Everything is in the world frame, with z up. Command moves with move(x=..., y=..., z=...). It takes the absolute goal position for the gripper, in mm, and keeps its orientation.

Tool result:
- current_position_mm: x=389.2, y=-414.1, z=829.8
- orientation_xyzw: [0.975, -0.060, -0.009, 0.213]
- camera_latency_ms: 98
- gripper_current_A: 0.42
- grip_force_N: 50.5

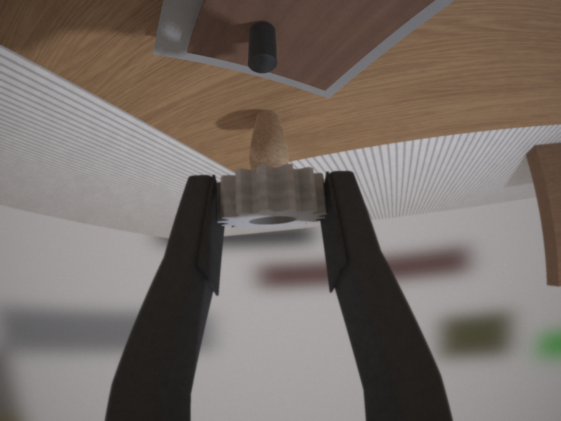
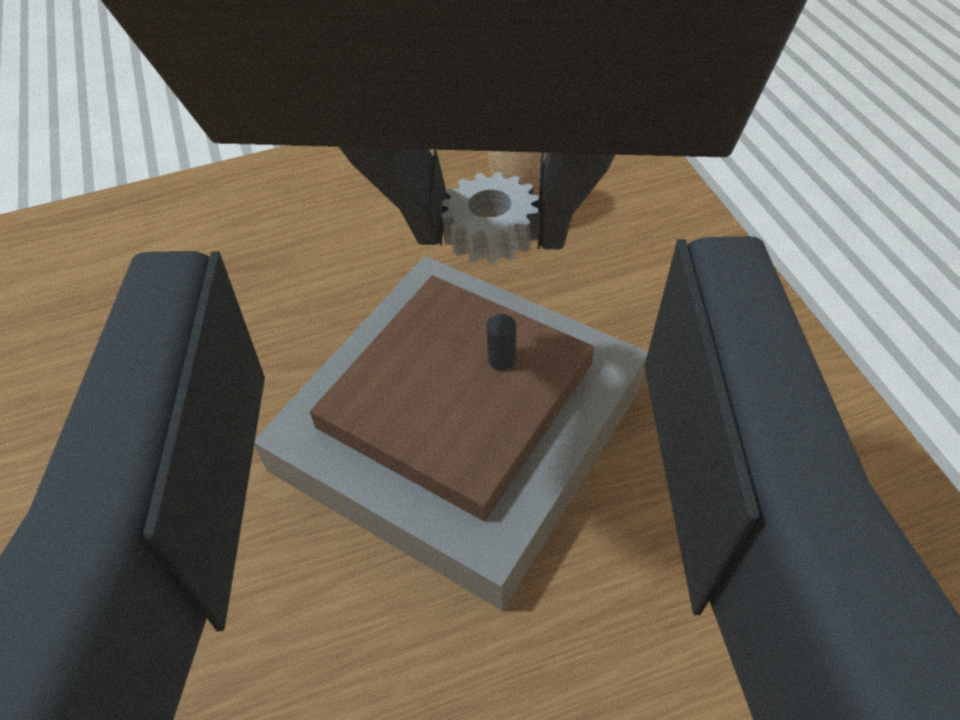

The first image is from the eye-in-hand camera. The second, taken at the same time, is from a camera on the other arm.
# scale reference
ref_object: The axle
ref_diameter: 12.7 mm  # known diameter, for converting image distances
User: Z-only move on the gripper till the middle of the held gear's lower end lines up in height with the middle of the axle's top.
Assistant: move(x=389.2, y=-414.1, z=774.9)
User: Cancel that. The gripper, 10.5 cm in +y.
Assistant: move(x=389.2, y=-309.1, z=829.8)
